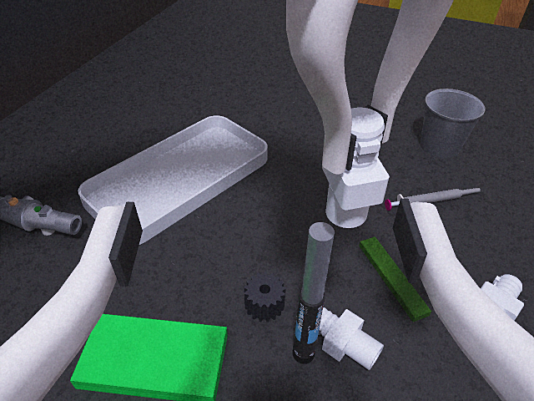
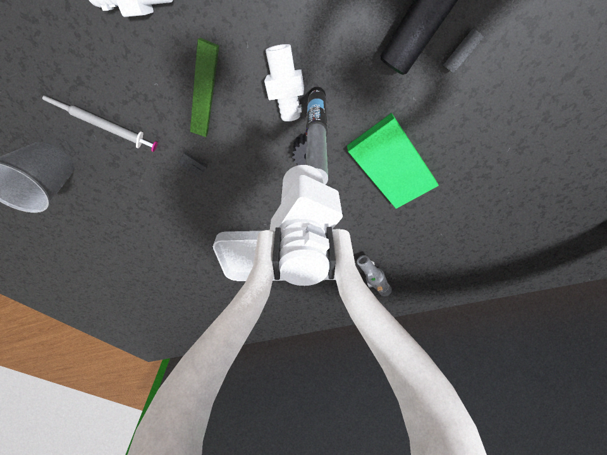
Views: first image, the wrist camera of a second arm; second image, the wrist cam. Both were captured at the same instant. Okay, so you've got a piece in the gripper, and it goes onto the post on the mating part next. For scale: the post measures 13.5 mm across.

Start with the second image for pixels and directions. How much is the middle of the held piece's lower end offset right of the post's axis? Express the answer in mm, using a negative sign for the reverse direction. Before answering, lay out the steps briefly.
Leading end at [303, 182], post at [316, 178]
Gap along the axis ≈ 15.9 mm
Pushed straight on, it lands at [304, 165]
Its miss has a component of 12.6 px left
Scale that way ≈ 1.77 px/mm
Offset = 12.6 / 1.77 = 7.1 mm
So: -7.1
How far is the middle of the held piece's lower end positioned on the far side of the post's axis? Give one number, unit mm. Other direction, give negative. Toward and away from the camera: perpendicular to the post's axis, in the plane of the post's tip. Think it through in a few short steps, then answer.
The second image: leading end at [303, 182], post at [316, 178]
The first image: leading end at [346, 212], post at [321, 231]
Let g be the gap along the axis, d the offset away from the second image's camera, and s the offset to the right in the second image
s ≈ -7.1 mm
In the second image it looks 1.8 mm out along the axis: 0.56 g + 0.83 d + 0.03 s = 1.8
In the first image it looks 10.8 mm across the axis (right is positive): -0.8 d - 0.6 s = 10.8
Solving: g = 15.7 mm, d = -8.2 mm
So: -8.2
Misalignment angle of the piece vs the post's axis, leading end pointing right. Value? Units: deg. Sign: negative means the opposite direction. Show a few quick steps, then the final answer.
Leading end at [303, 182]
50 mm back along its center line: [303, 256]
If it were straight, that would be at [298, 257]
The difference has a component of 5.8 px right
At about 2.62 px/mm, that's 5.8 / 2.62 = 2.2 mm
Its rear end leans asin(2.2 / 50) = 3° that way, so its leading end points left
So: -3
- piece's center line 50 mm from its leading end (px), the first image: [359, 133]
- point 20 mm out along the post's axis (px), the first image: [325, 204]
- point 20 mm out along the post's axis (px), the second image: [316, 200]
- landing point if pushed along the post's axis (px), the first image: [342, 233]
